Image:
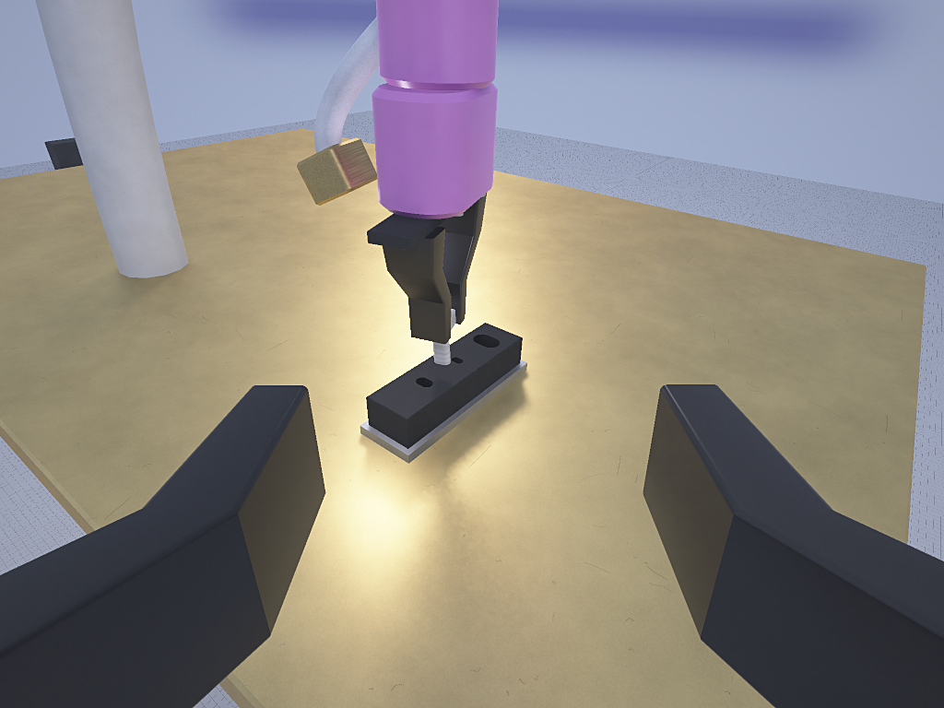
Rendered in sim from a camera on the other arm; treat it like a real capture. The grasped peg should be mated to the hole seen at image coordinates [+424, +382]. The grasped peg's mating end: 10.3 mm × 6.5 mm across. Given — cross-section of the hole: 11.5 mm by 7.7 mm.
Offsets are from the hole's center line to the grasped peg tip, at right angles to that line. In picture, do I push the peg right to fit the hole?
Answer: No
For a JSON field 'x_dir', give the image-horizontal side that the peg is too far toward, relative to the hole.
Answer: right
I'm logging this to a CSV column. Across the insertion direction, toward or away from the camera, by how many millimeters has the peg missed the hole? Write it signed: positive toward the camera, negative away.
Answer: -11
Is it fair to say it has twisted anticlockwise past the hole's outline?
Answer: Yes
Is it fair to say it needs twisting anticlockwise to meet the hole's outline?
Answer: No
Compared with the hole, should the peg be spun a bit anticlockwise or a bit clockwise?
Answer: clockwise
